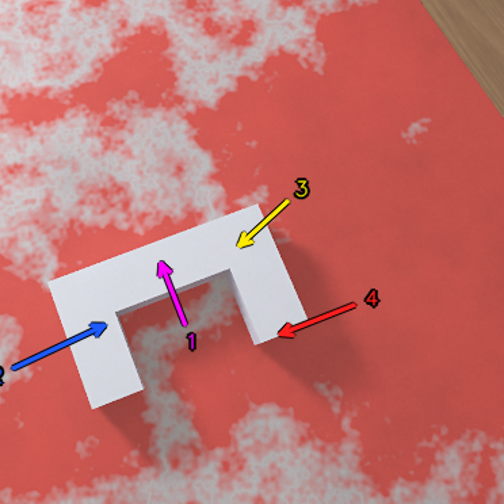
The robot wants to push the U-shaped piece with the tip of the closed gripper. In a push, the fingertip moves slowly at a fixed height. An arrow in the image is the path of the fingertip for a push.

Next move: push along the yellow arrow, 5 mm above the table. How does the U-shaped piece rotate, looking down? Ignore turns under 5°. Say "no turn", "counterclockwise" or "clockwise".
no turn
